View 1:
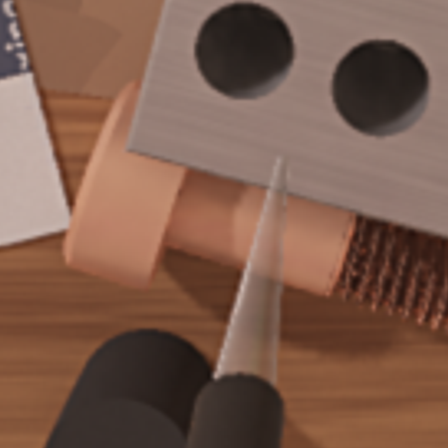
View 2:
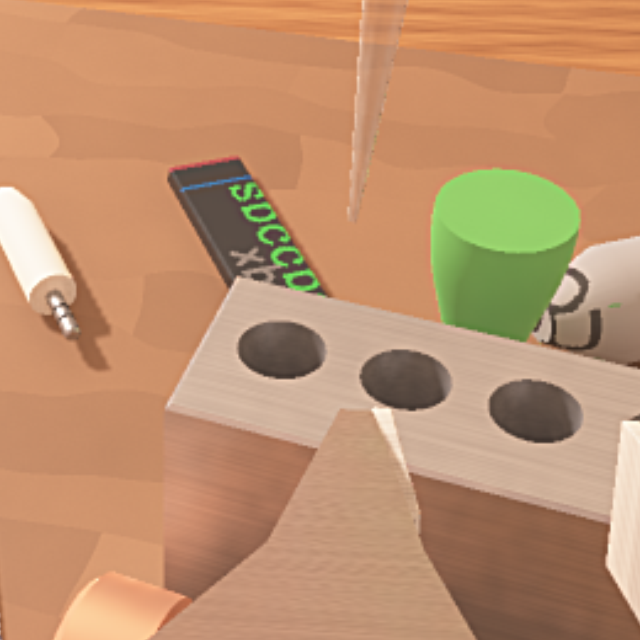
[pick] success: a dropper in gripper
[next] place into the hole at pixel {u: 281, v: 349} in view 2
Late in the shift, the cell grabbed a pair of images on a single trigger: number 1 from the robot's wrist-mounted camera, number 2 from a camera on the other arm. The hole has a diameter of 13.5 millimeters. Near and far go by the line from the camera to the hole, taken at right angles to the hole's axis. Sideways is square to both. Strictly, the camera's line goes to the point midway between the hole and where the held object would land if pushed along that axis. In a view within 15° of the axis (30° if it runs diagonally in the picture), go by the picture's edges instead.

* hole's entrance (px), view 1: (244, 50)
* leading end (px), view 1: (283, 158)
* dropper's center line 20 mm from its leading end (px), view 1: (267, 253)
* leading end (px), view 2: (352, 219)
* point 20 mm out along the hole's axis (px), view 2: (289, 241)
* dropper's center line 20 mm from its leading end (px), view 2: (369, 108)
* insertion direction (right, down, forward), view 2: [0.00, 0.74, 0.67]
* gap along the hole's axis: 2.83 cm
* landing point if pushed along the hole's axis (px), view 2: (336, 376)
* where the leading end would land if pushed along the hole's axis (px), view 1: (305, 90)
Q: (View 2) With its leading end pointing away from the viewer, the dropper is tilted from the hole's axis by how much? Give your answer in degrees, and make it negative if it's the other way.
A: 11
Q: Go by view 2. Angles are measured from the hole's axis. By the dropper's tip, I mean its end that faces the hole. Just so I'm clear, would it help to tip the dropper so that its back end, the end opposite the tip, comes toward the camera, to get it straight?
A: No
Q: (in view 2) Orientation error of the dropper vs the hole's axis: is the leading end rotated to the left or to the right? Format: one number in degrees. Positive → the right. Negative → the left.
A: -1
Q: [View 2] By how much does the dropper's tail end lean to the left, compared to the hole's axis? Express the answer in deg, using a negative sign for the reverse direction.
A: -1
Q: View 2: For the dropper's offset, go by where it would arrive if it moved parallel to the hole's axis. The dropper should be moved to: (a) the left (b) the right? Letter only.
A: a
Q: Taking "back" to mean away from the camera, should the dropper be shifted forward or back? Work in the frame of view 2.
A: back
